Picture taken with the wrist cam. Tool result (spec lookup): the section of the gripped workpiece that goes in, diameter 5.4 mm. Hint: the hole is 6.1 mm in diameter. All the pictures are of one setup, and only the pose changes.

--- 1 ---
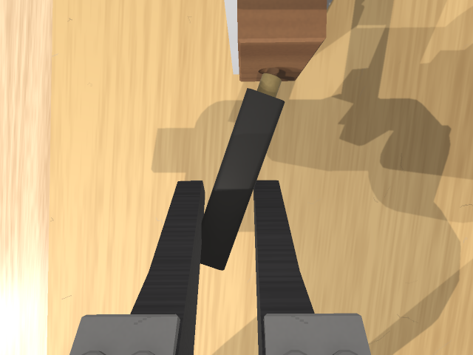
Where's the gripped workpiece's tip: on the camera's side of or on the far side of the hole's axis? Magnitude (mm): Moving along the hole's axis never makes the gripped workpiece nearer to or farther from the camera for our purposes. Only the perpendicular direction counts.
3.5 mm to the camera's side

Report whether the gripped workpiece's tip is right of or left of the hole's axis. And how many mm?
0.7 mm right
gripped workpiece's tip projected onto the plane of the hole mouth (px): (272, 67)
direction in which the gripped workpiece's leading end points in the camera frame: [0.33, -0.94, -0.12]

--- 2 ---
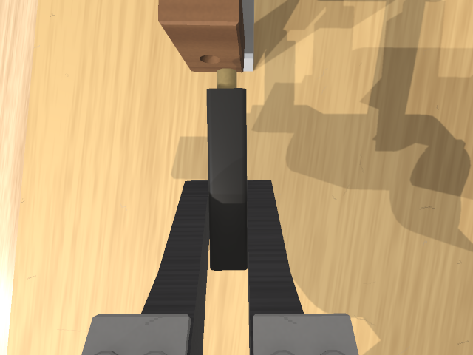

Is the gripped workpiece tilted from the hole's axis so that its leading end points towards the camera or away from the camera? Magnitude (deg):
2° towards

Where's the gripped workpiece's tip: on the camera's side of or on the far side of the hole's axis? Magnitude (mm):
8.1 mm to the camera's side

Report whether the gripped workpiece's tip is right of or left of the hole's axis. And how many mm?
4.8 mm right
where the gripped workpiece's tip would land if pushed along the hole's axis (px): (227, 49)
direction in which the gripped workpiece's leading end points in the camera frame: [-0.01, -1.00, -0.09]

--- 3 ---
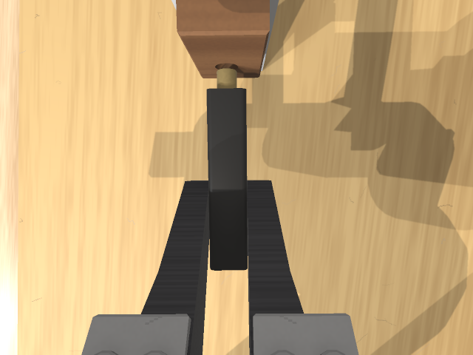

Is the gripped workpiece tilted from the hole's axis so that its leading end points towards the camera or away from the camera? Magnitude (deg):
0°

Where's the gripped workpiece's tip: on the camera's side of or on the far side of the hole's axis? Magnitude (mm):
0.0 mm

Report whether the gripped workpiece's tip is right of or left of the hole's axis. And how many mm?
0.0 mm
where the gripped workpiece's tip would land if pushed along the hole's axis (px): (226, 67)
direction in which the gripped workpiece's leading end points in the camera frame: [-0.01, -1.00, -0.09]

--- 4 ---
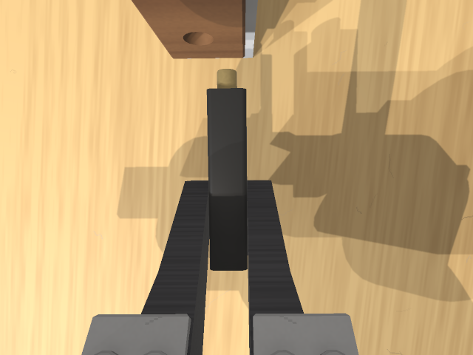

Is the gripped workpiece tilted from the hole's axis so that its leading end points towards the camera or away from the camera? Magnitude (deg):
0°

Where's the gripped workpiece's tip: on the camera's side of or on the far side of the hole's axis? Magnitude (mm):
17.2 mm to the far side

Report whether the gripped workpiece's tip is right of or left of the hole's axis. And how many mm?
6.4 mm right
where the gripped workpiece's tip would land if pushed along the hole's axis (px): (226, 68)
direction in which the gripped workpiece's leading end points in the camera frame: [-0.01, -1.00, -0.07]

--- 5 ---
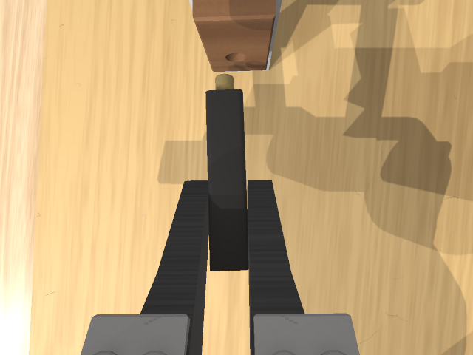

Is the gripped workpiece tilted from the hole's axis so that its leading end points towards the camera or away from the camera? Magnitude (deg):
7° away

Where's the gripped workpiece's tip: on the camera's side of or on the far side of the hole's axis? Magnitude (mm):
0.1 mm to the camera's side

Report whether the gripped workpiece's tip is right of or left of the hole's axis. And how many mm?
3.5 mm left
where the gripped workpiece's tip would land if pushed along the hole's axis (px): (224, 57)
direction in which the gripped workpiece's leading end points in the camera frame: [-0.04, -0.99, 0.10]

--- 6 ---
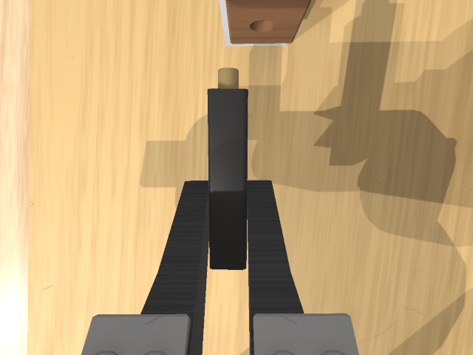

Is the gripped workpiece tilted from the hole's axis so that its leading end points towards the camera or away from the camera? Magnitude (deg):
3° towards

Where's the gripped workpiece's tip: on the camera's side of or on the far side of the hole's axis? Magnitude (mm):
3.1 mm to the far side

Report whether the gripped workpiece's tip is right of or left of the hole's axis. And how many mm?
8.7 mm left
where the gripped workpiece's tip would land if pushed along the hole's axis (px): (227, 32)
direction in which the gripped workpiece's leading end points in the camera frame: [0.01, -0.99, -0.15]

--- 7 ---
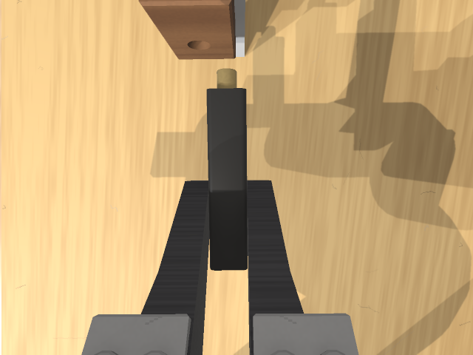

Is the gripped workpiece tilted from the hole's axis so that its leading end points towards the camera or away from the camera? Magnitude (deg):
0°

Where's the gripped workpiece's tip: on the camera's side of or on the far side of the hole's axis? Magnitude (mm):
1.2 mm to the camera's side

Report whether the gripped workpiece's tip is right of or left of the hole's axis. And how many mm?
7.2 mm right
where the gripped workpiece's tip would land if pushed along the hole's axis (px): (226, 44)
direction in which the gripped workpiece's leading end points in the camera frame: [-0.01, -1.00, -0.09]
